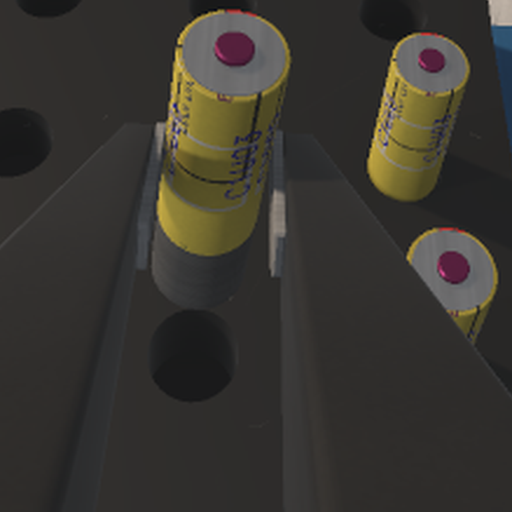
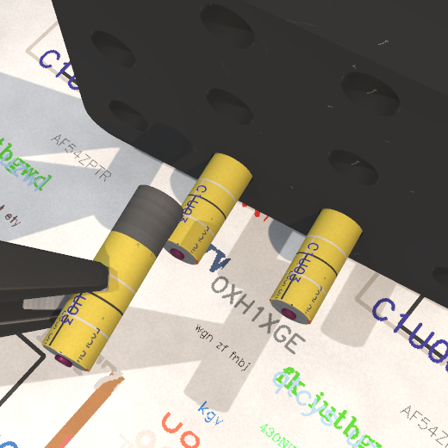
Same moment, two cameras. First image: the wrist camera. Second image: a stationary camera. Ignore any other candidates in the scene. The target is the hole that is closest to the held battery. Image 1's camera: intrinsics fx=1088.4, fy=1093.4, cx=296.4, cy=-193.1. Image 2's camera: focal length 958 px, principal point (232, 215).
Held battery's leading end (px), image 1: (198, 264)
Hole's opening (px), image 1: (193, 354)
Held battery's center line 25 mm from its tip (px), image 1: (214, 169)
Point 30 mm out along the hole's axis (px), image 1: (199, 266)
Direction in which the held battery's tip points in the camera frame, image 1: [-0.14, 0.78, 0.61]
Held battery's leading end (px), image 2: (161, 198)
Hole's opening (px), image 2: (229, 107)
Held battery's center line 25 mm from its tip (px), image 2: (114, 276)
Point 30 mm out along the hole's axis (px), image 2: (175, 190)
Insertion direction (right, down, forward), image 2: [0.50, -0.80, 0.34]
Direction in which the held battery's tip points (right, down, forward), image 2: [0.48, -0.83, 0.30]
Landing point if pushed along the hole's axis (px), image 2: (224, 104)
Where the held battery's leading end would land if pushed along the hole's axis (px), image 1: (192, 365)
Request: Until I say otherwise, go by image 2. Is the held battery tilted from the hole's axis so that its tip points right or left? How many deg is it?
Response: 2° left
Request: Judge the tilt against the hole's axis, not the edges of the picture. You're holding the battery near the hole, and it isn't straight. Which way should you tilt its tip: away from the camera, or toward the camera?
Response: away
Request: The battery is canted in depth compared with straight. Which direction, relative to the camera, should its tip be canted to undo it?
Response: Away from the camera
